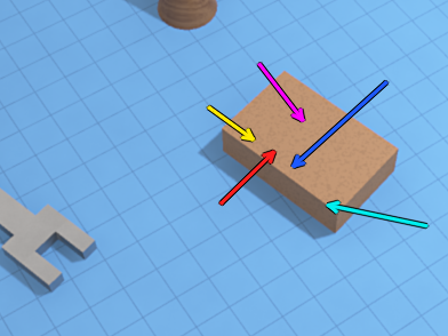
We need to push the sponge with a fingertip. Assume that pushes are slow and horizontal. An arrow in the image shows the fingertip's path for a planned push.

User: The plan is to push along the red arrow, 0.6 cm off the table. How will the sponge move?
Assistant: It slides, and turns clockwise by about 25° (seen from above).
